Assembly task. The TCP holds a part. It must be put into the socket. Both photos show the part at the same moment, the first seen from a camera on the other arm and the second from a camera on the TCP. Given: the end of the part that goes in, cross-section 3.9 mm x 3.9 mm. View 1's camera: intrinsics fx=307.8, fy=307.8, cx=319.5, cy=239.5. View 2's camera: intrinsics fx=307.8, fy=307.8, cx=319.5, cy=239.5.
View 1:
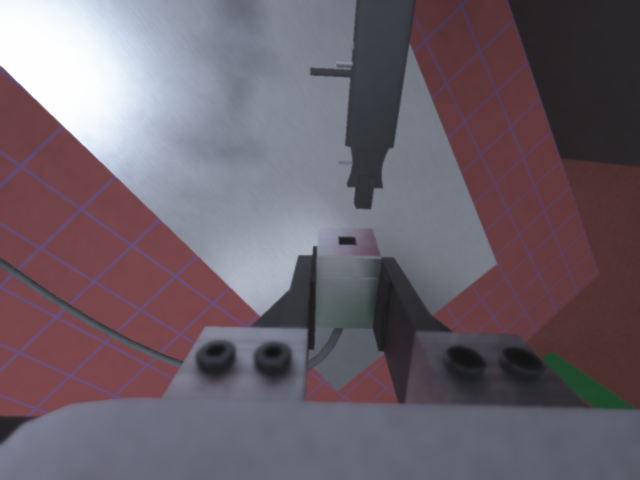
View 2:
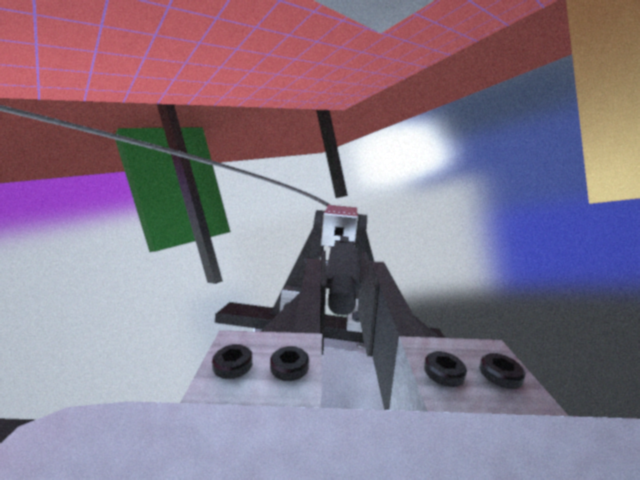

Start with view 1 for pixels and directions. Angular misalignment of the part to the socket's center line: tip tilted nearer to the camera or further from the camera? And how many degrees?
Nearer, 1°
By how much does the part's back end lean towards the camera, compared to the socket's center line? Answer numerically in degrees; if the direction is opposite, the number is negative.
-1
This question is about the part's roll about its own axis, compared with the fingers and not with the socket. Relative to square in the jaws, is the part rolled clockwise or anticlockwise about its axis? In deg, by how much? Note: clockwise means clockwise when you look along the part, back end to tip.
Unclear from this view: probably between 8° clockwise and 22° anticlockwise. A closer look or another angle would help.
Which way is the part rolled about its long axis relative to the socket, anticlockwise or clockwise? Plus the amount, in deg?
Unclear from this view: somewhere between 19° clockwise and 11° anticlockwise. A closer look or another angle would help.
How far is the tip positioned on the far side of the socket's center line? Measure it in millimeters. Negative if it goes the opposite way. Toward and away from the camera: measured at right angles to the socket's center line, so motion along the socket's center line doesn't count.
-0.5
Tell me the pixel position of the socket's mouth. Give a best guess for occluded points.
(347, 240)
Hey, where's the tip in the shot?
(362, 206)
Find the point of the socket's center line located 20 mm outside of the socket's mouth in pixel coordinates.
(352, 166)
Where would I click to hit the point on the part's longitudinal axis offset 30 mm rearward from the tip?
(378, 68)
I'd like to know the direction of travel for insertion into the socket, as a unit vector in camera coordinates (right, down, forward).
[-0.02, 0.88, 0.48]
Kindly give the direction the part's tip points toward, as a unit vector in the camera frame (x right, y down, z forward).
[-0.04, 0.88, 0.47]
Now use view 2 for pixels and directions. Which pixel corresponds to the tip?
(344, 240)
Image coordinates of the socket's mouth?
(339, 231)
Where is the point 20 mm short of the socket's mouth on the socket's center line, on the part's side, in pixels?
(336, 244)
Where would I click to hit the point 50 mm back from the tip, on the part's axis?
(342, 288)
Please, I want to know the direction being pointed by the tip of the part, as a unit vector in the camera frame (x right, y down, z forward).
[0.09, -0.28, 0.96]
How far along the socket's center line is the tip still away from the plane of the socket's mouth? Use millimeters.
10.3 mm
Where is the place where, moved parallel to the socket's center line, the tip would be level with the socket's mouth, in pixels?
(345, 233)
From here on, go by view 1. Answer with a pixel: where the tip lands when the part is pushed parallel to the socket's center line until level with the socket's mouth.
(358, 242)
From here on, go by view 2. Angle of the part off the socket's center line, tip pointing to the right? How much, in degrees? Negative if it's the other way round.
-1
